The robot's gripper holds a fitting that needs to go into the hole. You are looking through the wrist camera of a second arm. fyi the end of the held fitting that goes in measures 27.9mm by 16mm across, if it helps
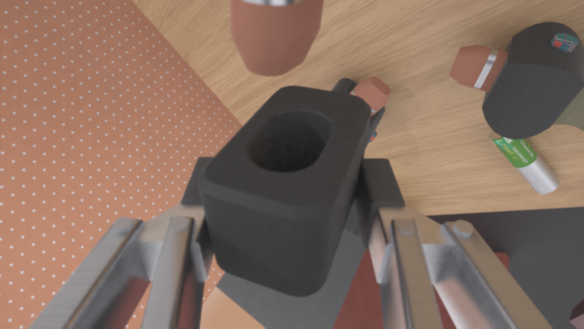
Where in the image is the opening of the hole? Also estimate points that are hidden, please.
[292, 136]

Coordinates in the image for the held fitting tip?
[276, 62]

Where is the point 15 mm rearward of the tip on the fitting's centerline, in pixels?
[279, 2]

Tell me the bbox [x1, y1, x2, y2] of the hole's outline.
[248, 109, 333, 170]

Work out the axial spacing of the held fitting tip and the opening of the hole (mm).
19.1 mm

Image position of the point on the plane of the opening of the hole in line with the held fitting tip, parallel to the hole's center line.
[278, 124]

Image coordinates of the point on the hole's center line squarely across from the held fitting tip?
[292, 72]

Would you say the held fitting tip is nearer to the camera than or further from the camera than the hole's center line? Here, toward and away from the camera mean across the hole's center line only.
further

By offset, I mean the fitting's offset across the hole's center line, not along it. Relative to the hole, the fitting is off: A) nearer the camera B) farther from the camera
B

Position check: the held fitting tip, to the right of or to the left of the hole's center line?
left

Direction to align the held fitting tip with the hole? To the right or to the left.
right

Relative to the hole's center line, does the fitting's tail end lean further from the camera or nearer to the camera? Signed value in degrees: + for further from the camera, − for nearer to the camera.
0

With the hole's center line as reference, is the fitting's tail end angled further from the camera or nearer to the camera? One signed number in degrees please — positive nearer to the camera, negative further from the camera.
0

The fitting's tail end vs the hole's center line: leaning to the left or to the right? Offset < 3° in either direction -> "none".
right

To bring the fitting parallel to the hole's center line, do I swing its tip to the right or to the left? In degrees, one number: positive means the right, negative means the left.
+5

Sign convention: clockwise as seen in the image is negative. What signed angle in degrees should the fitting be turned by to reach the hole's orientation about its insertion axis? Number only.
9

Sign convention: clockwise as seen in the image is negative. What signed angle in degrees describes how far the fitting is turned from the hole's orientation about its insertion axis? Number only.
-9
